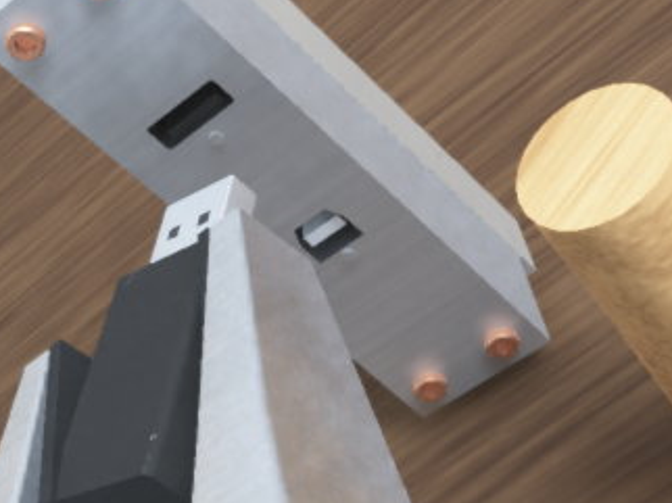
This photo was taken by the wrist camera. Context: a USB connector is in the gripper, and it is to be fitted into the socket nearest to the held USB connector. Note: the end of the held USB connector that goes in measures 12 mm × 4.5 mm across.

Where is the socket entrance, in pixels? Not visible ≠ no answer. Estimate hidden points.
(190, 115)
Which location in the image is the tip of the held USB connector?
(211, 200)
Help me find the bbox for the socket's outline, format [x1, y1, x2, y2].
[145, 78, 235, 150]
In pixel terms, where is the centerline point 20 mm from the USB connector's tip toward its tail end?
(174, 336)
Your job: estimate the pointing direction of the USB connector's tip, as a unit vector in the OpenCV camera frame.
[0.25, -0.64, 0.73]
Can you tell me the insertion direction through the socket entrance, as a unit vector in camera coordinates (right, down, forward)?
[0.01, -0.49, 0.87]
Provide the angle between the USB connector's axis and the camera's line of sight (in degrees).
51
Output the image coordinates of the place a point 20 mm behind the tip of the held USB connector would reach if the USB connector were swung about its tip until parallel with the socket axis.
(218, 316)
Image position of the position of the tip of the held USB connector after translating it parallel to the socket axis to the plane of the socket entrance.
(205, 107)
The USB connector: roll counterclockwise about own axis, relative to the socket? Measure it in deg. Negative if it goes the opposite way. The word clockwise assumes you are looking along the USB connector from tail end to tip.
+2
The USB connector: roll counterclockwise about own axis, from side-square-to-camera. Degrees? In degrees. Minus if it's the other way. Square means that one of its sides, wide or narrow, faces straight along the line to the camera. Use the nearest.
-35
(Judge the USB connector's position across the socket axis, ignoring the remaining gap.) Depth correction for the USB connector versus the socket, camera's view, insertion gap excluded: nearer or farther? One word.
farther
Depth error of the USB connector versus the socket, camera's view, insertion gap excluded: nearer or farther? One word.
nearer
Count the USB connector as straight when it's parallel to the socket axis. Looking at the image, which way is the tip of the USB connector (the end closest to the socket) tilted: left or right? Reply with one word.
right
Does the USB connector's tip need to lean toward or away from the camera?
It needs to lean away from the camera.
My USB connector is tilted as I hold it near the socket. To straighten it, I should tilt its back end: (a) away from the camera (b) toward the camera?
b
